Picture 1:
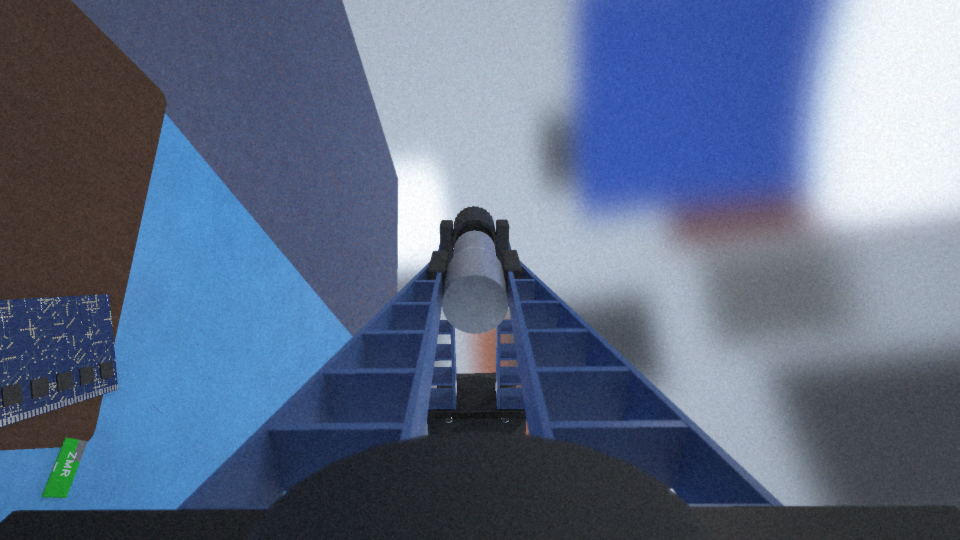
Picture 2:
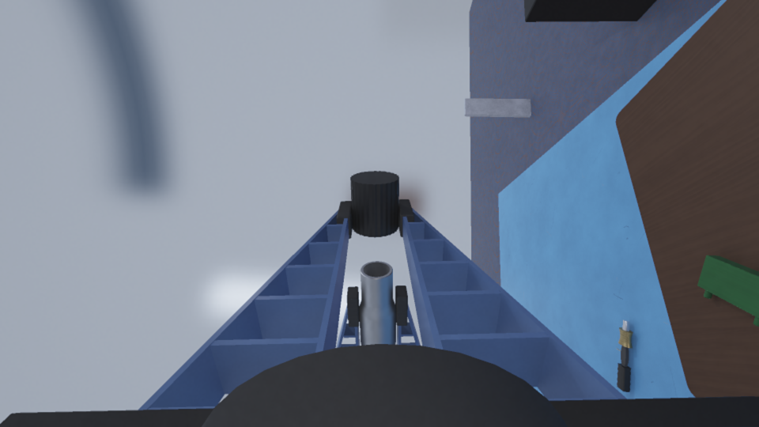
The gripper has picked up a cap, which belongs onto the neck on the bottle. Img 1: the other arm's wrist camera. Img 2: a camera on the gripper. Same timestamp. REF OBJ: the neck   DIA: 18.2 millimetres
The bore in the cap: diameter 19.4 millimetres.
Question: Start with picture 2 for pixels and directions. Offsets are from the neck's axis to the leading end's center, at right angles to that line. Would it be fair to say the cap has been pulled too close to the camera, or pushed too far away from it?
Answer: pulled

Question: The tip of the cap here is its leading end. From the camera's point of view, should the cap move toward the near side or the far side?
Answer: Toward the far side.
